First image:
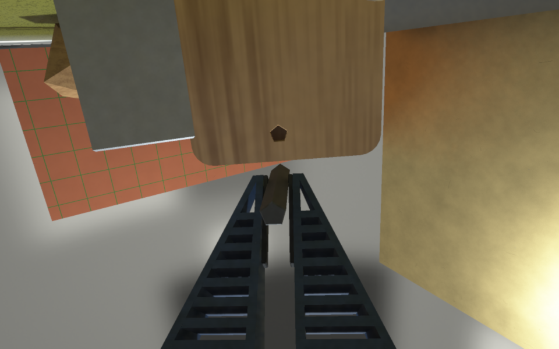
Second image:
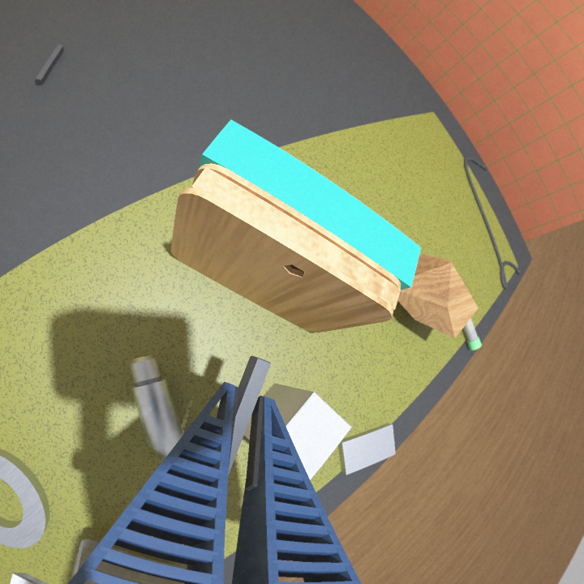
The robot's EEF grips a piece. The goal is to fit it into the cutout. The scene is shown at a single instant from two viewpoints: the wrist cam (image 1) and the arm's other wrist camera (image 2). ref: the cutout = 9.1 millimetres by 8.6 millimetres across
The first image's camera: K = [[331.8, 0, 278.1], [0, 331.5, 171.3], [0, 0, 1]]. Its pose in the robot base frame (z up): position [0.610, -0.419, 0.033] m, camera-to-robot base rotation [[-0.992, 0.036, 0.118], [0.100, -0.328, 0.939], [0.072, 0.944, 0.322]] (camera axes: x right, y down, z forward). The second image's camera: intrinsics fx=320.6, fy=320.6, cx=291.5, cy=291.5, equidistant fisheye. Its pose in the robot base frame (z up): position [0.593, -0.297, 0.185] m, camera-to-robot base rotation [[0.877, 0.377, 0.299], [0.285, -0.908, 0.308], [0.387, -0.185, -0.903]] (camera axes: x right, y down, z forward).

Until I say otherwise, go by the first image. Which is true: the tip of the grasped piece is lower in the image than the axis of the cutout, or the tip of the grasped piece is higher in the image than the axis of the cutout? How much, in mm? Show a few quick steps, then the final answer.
Tip at x=280, y=172, cutout at x=278, y=134
Gap along the axis ≈ 38.4 mm
Pushed straight in, it lands at x=279, y=149
Its miss has a component of 15.2 px down in the image
Scale that way ≈ 1.85 px/mm
Offset = 15.2 / 1.85 = 8.2 mm
=> 8.2 mm lower

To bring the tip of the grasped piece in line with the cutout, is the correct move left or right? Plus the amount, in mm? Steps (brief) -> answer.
Tip at x=280, y=172, cutout at x=278, y=134
Gap along the axis ≈ 38.4 mm
Pushed straight in, it lands at x=279, y=149
Its miss has a component of 0.5 px right
Scale that way ≈ 1.9 px/mm
Offset = 0.5 / 1.9 = 0.3 mm
=> 0.3 mm left

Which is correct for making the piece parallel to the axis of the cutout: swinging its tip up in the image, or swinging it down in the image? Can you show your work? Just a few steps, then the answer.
Tip at x=280, y=172
30 mm back along its center line: x=276, y=198
If it were straight, that would be at x=282, y=201
The difference has a component of 3.7 px up in the image
At about 2.74 px/mm, that's 3.7 / 2.74 = 1.4 mm
Its tail end leans asin(1.4 / 30) = 3° that way, so its tip points down in the image
=> Up

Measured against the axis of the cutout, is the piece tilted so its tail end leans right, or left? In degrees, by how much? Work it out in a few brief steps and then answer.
Tip at x=280, y=172
30 mm back along its center line: x=276, y=198
If it were straight, that would be at x=282, y=201
The difference has a component of 6.5 px left
At about 2.98 px/mm, that's 6.5 / 2.98 = 2.2 mm
Its tail end leans asin(2.2 / 30) = 4° that way, so its tip points right
=> 4 degrees left
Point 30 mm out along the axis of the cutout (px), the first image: x=279, y=148
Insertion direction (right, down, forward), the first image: [-0.01, -0.32, 0.95]
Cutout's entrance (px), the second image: x=294, y=270
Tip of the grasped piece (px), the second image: x=261, y=359
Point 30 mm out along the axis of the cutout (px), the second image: x=263, y=338
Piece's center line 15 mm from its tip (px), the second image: x=246, y=399
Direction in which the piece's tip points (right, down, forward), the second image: [0.34, -0.90, 0.28]
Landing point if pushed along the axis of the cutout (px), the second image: x=303, y=265

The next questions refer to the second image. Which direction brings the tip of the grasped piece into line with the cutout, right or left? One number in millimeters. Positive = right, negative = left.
-2.5

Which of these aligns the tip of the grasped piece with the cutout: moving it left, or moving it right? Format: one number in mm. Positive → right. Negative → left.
-2.5

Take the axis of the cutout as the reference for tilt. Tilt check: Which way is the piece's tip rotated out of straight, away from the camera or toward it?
The tip is rotated 4° toward the camera.

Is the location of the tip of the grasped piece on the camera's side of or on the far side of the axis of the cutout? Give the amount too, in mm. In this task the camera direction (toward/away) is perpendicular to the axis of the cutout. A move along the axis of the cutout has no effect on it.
7.8 mm to the camera's side
